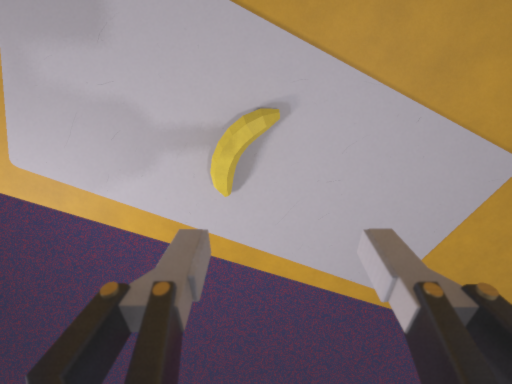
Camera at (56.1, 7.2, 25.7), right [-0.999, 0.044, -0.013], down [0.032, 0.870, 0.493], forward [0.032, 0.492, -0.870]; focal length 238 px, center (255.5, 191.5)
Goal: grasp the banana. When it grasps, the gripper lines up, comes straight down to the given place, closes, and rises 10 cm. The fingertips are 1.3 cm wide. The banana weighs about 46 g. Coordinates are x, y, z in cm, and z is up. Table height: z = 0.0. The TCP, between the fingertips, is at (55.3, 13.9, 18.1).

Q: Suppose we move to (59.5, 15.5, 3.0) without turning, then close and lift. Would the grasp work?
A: No

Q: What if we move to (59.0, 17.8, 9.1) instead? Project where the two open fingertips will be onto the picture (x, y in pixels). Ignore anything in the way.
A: (192, 206) and (266, 206)

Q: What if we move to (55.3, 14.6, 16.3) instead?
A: (218, 228) and (343, 228)
